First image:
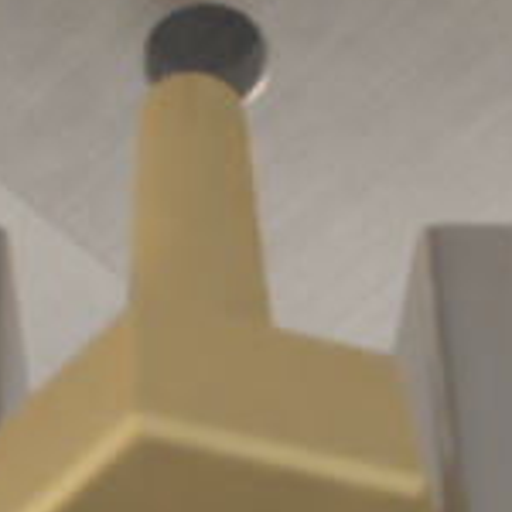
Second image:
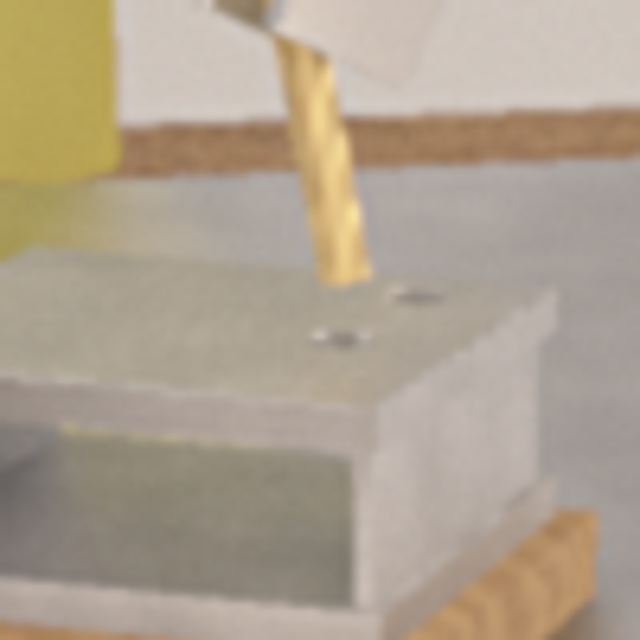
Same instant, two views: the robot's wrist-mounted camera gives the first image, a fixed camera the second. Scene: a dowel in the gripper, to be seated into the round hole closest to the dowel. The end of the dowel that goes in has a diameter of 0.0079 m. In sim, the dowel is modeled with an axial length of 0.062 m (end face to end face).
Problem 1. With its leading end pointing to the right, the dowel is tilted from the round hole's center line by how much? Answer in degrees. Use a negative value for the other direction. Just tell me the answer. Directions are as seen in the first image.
-1
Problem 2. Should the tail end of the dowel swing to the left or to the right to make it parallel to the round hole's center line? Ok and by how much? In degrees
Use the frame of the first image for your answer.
left, 1°
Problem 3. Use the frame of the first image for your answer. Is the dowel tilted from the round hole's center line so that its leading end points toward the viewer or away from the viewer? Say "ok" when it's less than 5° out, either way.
away
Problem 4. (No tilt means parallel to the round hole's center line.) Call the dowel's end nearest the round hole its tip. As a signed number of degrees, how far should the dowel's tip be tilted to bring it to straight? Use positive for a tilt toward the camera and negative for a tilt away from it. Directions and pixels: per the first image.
+11°
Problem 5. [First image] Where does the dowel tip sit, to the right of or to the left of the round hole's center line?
left
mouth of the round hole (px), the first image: (206, 60)
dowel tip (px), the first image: (190, 125)
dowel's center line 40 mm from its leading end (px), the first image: (201, 391)
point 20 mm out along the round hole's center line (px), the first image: (212, 202)
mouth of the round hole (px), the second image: (343, 340)
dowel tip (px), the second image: (345, 276)
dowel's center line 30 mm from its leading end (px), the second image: (307, 78)
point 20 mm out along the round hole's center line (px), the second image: (340, 207)
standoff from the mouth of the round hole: 9.9 mm
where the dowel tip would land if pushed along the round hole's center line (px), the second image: (346, 342)
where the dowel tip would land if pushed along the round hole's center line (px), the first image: (188, 59)
